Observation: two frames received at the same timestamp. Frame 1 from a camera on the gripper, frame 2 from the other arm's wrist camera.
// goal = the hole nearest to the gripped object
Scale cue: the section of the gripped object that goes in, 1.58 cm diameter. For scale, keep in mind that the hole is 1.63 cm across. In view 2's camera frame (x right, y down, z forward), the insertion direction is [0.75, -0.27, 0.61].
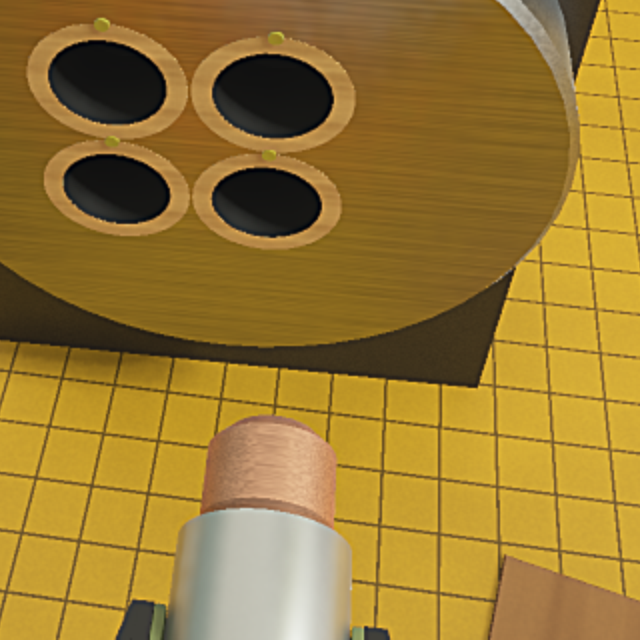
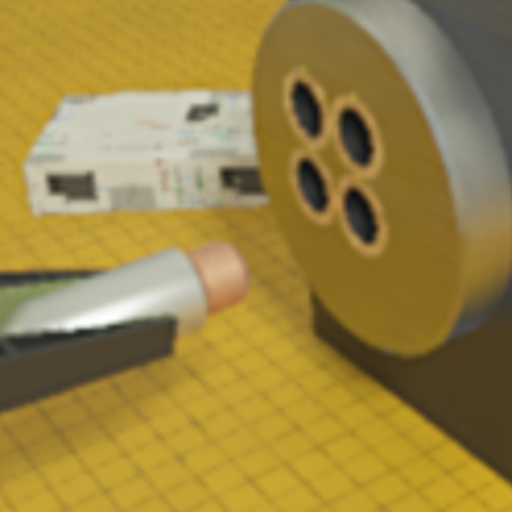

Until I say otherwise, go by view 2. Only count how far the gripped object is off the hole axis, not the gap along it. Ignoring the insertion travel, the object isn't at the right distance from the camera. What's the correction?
Move it farther from the camera.
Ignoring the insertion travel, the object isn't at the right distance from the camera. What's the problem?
It's too close to the camera.
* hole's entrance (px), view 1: [266, 203]
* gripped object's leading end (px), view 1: [273, 437]
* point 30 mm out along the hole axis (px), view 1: [248, 383]
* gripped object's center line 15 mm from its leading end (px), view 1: [263, 557]
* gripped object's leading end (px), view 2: [237, 268]
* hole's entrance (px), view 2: [360, 215]
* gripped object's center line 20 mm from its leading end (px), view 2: [160, 299]
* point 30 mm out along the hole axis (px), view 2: [259, 255]
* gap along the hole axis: 38 mm
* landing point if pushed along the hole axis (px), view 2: [368, 216]
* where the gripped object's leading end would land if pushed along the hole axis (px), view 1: [292, 199]
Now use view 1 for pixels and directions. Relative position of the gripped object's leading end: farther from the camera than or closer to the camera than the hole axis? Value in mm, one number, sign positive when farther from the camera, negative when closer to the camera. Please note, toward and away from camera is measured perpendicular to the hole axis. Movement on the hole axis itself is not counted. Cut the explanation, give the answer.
-1
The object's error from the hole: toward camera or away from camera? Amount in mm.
Toward camera, 1 mm.
